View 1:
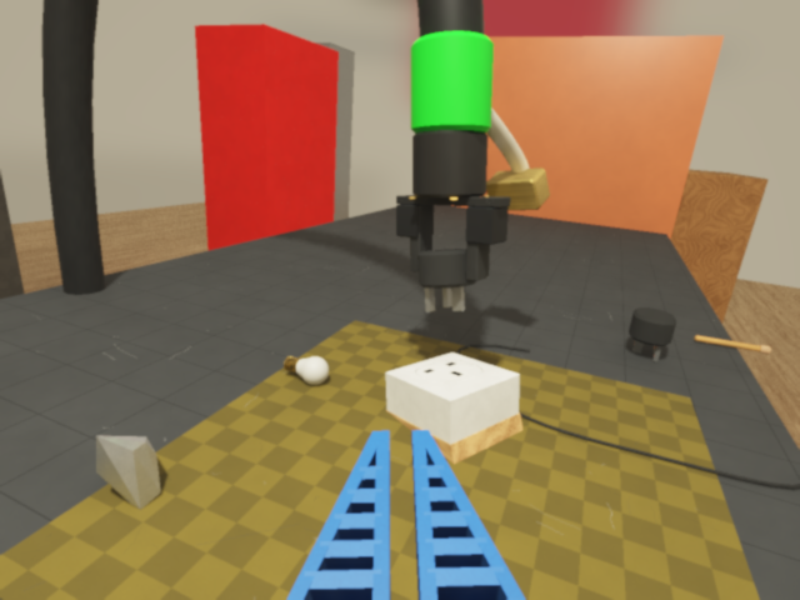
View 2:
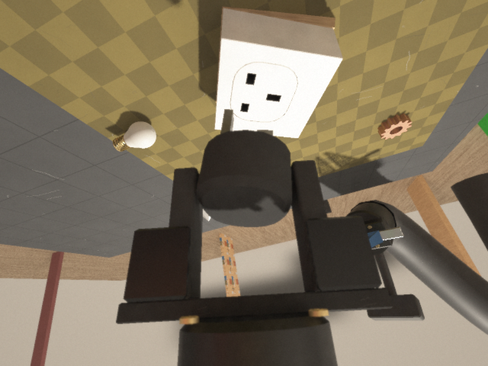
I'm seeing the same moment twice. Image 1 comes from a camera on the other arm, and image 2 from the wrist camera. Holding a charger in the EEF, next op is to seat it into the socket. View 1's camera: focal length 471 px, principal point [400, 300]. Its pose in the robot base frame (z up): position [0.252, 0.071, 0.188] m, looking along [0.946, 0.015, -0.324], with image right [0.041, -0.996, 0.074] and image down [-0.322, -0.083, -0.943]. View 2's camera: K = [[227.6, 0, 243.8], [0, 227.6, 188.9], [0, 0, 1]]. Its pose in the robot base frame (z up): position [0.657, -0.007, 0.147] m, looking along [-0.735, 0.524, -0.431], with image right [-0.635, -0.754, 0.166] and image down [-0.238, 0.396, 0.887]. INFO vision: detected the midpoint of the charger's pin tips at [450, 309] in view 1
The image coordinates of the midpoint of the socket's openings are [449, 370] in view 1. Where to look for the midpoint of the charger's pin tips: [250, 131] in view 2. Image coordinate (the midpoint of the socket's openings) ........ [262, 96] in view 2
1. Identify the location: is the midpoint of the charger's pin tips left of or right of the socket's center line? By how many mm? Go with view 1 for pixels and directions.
right, 1.0 mm
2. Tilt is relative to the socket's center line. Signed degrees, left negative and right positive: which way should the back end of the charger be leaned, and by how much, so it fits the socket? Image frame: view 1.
+2°
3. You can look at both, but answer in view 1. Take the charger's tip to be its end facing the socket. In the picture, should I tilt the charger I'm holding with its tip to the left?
Yes
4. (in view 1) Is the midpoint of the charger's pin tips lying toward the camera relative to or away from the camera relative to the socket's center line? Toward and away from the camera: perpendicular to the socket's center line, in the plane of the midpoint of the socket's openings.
away
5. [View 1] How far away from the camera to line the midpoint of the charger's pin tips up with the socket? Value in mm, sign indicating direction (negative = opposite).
-16.0
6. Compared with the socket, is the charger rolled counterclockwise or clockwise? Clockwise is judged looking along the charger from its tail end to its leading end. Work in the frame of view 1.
counterclockwise
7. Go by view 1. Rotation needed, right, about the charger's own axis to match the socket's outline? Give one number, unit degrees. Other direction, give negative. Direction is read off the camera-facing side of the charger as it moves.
-11
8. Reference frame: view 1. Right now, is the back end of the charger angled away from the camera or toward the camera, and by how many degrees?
Away from the camera, 4 degrees
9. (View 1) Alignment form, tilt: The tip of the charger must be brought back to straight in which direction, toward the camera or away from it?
The tip must be brought back 4° away from the camera.
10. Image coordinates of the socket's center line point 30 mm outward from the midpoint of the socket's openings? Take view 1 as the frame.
[448, 330]
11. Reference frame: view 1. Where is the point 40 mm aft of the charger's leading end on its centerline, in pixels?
[447, 255]
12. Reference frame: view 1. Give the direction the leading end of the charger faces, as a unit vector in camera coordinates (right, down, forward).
[0.06, 0.99, 0.12]
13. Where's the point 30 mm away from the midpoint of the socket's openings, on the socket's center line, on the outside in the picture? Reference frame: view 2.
[264, 132]
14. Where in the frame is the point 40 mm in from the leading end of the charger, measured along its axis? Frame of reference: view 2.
[244, 202]
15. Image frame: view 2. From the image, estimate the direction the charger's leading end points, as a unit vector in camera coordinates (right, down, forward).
[0.07, -0.87, 0.49]
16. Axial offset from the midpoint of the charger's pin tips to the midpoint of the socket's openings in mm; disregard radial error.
41.1 mm
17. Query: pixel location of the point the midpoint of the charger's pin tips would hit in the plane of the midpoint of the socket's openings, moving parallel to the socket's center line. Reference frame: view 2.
[248, 77]
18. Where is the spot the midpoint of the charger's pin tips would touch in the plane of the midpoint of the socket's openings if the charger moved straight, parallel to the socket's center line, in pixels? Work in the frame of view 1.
[450, 363]
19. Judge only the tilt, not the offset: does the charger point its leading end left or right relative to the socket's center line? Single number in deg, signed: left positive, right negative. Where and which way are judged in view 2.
-4
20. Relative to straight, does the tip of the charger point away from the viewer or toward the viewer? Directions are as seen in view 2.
away
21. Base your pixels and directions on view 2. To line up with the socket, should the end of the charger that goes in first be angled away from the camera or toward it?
toward
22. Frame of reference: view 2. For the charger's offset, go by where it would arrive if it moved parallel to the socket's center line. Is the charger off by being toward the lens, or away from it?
Toward the lens, 14.1 mm.
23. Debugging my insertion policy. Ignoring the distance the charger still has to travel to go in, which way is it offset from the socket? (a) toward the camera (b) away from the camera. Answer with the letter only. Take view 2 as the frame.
a
